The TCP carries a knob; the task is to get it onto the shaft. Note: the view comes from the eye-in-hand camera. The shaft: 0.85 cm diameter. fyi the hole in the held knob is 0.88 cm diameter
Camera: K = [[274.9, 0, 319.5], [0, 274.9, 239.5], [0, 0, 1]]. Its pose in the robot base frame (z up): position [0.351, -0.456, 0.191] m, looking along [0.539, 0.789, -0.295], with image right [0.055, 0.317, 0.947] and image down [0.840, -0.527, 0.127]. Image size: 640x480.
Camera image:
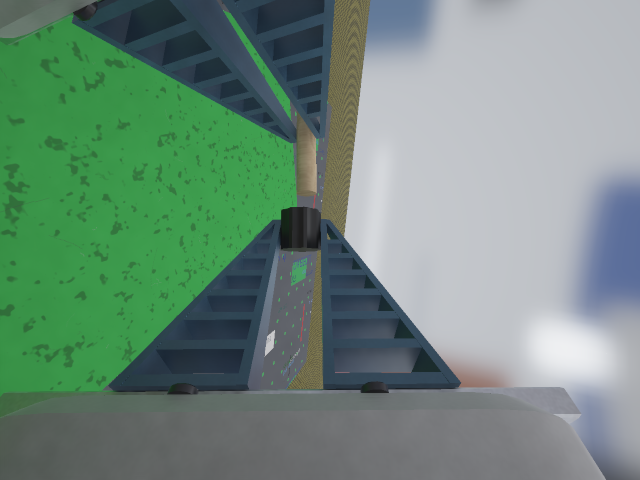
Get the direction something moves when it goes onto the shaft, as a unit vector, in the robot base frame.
[-0.76, 0.62, -0.17]

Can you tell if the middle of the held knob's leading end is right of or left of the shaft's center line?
left

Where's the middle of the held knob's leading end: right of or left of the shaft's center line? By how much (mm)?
left, 2.3 mm

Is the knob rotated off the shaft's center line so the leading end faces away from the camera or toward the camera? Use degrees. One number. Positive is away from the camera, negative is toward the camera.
1

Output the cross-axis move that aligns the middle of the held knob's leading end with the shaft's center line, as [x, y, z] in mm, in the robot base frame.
[1.1, 1.8, 1.7]

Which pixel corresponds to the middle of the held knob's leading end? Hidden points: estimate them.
(300, 211)

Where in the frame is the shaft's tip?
(306, 193)

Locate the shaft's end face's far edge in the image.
(306, 196)

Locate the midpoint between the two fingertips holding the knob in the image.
(301, 223)

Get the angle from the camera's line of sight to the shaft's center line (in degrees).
73°

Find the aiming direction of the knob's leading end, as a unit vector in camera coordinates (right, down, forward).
[0.00, -0.99, 0.14]

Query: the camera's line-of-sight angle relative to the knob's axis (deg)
76°

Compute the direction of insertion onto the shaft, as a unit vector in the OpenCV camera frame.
[0.00, -0.99, 0.13]

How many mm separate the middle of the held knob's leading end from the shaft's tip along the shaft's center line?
8.2 mm

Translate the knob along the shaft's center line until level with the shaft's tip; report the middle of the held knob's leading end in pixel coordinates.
(300, 192)

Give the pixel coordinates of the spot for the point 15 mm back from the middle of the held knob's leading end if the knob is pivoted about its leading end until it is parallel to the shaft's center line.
(300, 247)

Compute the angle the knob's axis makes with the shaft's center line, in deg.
1°
